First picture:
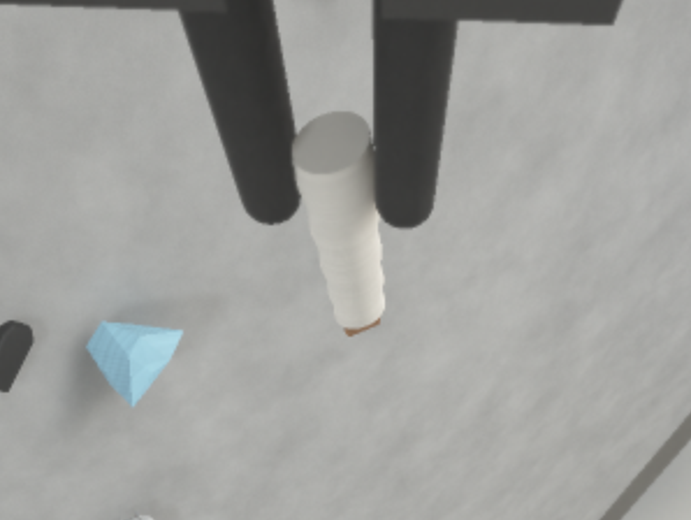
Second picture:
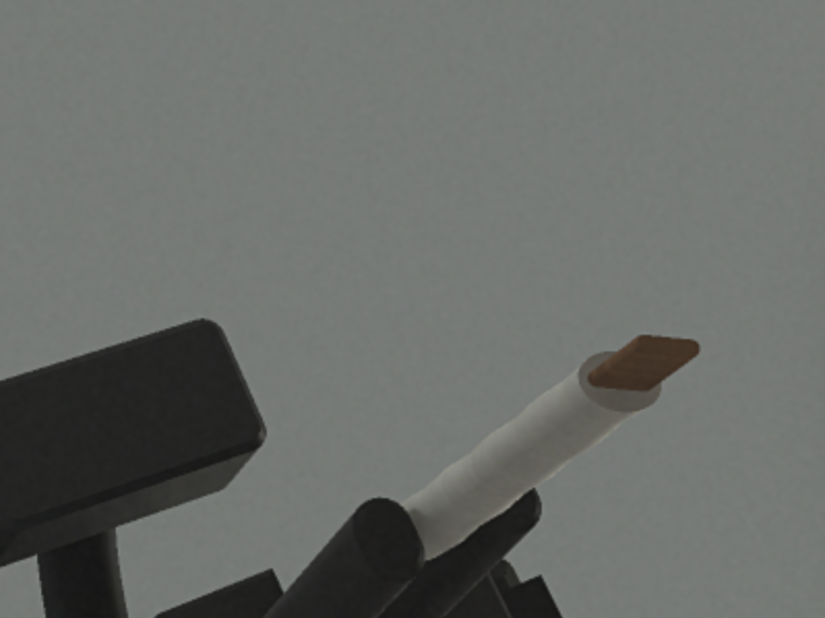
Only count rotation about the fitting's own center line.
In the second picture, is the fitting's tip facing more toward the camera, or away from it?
toward

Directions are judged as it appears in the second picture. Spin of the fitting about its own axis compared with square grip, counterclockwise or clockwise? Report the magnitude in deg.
clockwise, 24°

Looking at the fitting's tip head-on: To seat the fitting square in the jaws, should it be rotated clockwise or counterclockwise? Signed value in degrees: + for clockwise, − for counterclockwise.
-24

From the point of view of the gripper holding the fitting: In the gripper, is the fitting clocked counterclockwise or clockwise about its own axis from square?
counterclockwise
